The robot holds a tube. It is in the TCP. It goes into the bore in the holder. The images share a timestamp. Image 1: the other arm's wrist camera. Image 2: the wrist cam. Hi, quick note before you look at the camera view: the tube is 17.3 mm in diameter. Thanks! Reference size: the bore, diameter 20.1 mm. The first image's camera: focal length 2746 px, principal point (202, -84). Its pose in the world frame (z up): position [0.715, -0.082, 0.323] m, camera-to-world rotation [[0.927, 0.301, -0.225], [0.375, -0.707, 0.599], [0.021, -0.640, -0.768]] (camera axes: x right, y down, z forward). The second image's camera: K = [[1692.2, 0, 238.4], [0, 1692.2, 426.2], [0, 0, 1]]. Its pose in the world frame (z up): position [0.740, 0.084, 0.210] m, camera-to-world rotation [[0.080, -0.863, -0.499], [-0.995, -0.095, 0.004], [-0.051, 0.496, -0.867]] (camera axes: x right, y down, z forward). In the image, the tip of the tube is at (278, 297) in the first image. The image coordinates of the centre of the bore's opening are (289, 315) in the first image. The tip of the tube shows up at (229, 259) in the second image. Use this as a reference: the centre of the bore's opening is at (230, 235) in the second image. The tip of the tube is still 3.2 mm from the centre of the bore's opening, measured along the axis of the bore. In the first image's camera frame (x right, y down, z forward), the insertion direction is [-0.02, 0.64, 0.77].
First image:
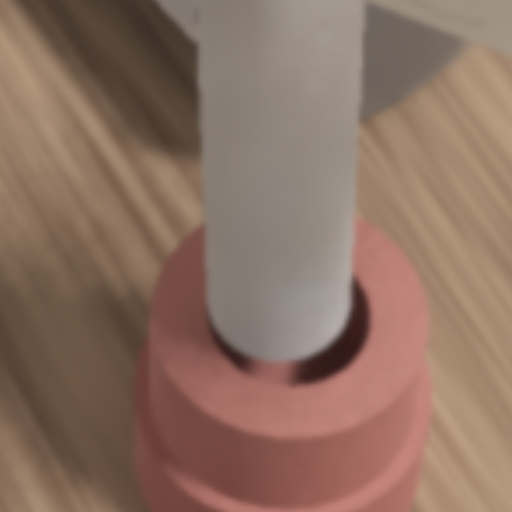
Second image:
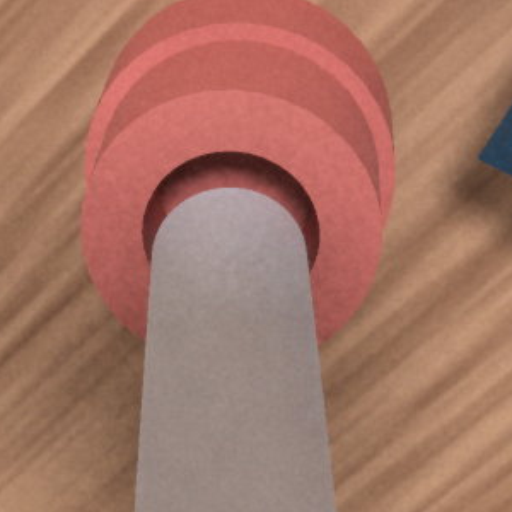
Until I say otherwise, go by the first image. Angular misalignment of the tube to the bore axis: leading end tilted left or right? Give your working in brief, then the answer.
Leading end at (278, 297)
50 mm back along its center line: (279, 73)
If it were straight, that would be at (298, 51)
The difference has a component of 16.6 px left
At about 9.35 px/mm, that's 16.6 / 9.35 = 1.8 mm
Its tail end leans asin(1.8 / 50) = 2° that way, so its leading end points right
Answer: right

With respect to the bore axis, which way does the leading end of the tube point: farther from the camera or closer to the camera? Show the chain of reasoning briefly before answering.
If it were straight, the tube would be seen about 32° from end-on
It's seen about 29° from end-on
Its tail end leans 32 - 29 = 3° closer to the camera, so its leading end points farther from the camera
Answer: farther

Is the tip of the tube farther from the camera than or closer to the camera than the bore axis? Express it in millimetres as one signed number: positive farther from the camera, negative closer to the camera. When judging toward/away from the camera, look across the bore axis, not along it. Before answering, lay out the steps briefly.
The first image: leading end at (278, 297), bore at (289, 315)
The second image: leading end at (229, 259), bore at (230, 235)
Let g be the gap along the axis, d the offset away from the first image's camera, and s the offset to the right in the first image
s ≈ -1.5 mm
In the first image it looks 1.9 mm out along the axis: 0.52 g + 0.85 d = 1.9
In the second image it looks 0.2 mm across the axis (right is positive): -0.94 d - 0.34 s = 0.2
Solving: g = 3.1 mm, d = 0.3 mm
Answer: 0.3
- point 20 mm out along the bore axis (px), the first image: (297, 225)
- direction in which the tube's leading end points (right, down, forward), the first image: [0.02, 0.60, 0.80]
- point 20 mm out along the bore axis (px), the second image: (219, 313)
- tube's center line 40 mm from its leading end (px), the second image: (233, 448)
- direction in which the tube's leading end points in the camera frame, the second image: [-0.01, -0.52, 0.86]
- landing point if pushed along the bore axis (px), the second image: (230, 247)
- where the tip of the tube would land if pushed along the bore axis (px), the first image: (277, 311)

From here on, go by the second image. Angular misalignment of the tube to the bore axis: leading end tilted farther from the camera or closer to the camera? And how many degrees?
closer, 1 deg
